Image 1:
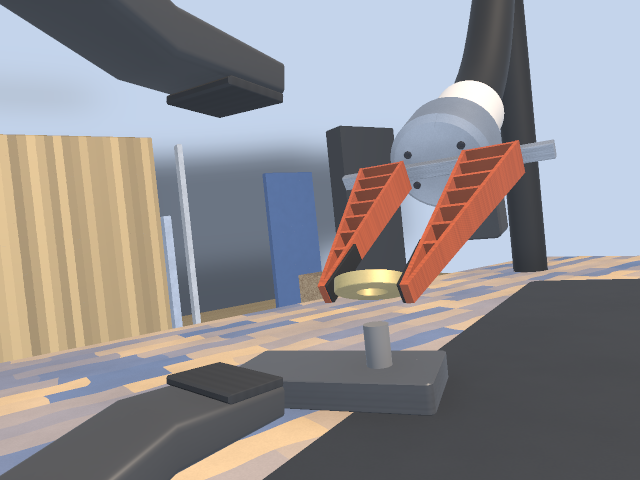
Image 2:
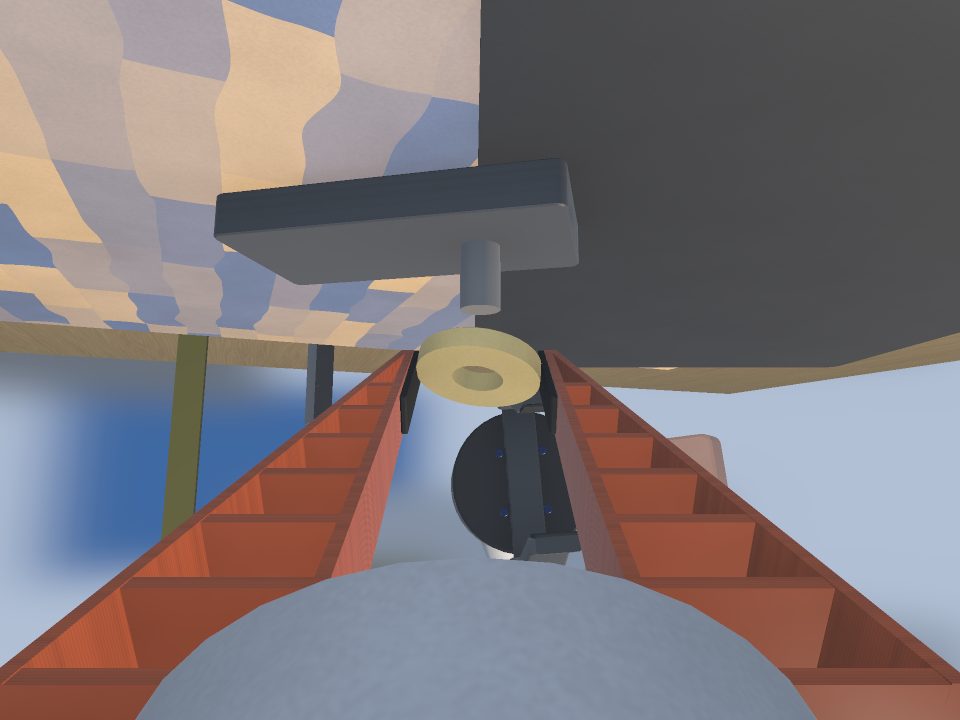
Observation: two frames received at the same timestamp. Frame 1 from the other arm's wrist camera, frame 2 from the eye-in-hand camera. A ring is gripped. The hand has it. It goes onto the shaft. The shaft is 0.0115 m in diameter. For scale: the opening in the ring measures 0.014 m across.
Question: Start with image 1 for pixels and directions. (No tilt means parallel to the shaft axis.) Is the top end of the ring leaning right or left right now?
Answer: Right
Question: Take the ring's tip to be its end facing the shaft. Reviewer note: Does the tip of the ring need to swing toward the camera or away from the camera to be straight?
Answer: The tip needs to swing 21.2° away from the camera.
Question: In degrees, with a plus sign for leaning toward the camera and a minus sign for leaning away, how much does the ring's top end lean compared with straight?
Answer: -21.2°
